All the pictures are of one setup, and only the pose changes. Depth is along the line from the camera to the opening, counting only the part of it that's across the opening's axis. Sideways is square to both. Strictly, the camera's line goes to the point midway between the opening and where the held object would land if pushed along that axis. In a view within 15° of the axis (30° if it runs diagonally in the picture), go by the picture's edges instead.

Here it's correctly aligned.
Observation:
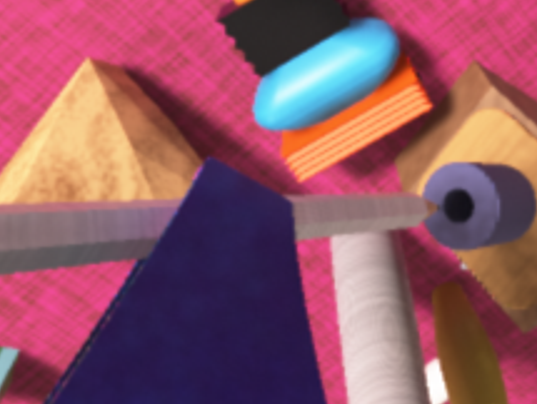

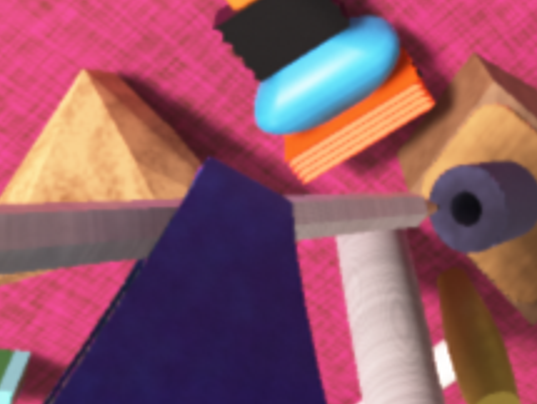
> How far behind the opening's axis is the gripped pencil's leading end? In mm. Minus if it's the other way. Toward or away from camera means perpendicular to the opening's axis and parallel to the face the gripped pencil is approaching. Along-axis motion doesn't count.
+1.1
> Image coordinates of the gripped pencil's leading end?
[438, 207]
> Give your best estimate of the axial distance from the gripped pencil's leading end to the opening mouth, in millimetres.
11.4

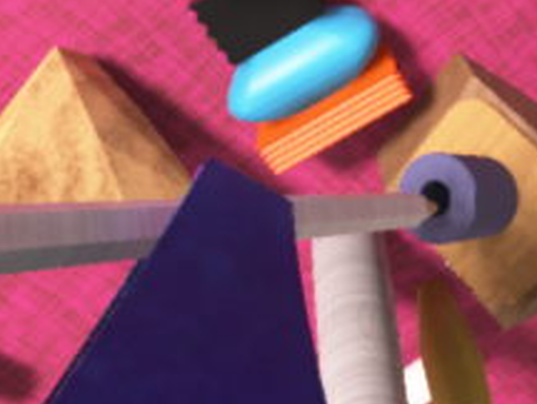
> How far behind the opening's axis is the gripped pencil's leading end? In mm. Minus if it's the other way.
-1.6
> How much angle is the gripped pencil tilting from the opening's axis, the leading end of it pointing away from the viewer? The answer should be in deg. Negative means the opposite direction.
0
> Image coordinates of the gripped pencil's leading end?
[438, 207]
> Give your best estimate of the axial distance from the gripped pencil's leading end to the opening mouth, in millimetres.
1.4

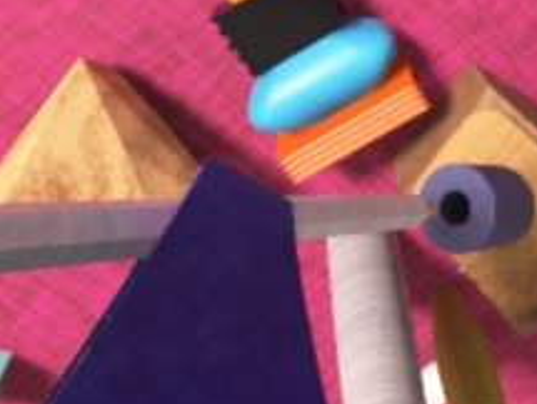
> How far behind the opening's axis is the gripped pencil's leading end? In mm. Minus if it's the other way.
+0.2
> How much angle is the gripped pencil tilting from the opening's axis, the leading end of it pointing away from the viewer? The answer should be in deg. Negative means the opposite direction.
0
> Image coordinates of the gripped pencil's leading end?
[439, 208]
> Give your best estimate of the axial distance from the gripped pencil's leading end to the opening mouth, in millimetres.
7.3

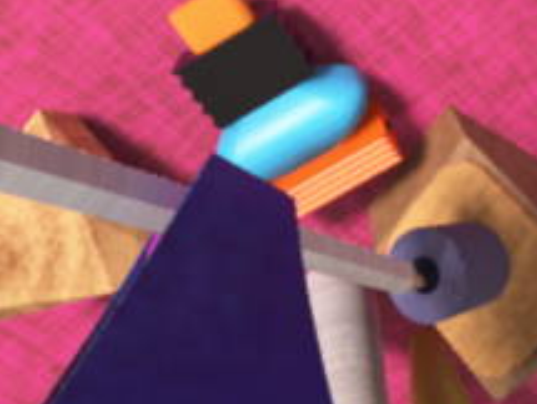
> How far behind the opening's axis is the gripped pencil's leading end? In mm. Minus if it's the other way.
-1.2
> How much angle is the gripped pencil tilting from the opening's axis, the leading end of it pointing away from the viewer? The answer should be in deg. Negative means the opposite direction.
+6
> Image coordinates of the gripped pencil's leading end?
[425, 283]
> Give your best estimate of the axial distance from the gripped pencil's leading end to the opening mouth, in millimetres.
2.2

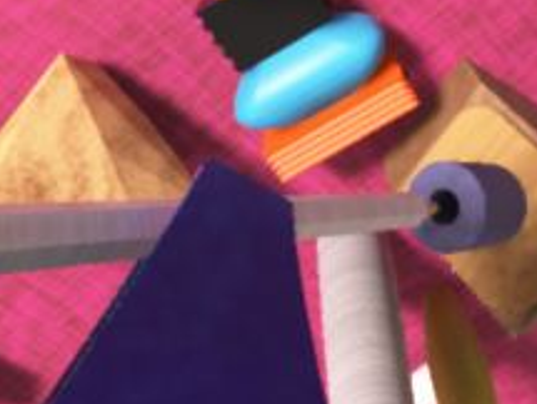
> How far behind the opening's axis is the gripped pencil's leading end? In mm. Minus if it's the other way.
0.0
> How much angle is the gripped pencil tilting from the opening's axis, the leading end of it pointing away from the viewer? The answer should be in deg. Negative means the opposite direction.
0
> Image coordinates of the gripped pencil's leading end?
[439, 207]
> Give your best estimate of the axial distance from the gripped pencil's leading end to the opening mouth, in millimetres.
2.0
